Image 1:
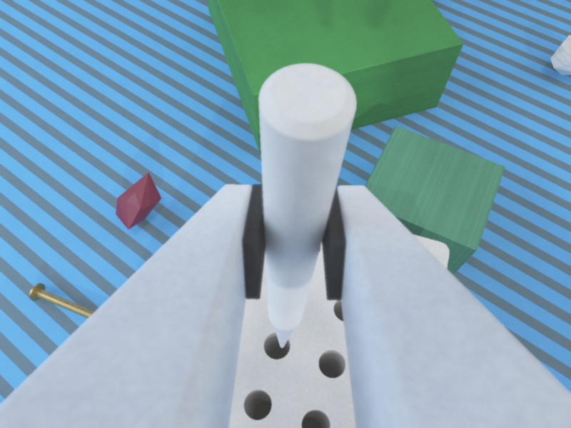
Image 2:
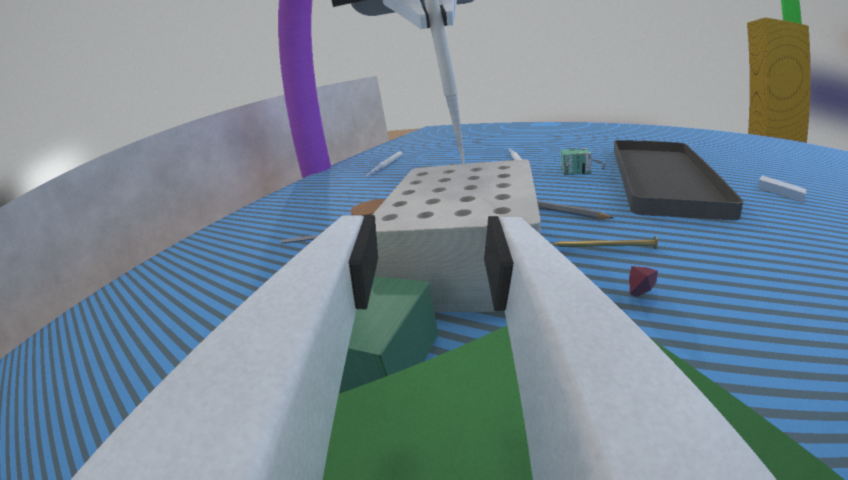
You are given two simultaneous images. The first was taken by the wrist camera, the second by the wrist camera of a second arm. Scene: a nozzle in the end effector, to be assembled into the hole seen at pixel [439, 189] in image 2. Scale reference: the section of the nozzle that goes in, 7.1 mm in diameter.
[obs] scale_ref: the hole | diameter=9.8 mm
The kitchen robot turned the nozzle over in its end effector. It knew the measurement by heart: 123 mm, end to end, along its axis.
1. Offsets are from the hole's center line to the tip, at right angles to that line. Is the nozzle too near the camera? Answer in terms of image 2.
Yes

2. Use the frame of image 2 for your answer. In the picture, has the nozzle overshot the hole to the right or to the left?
It has overshot to the right.

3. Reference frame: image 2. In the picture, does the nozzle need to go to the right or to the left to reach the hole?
It needs to go to the left.

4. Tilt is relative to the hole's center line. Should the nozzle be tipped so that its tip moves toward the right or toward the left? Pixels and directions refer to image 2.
Its tip should move toward the left.

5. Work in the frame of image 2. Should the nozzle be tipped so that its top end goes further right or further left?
right

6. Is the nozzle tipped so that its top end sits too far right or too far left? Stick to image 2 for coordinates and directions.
left
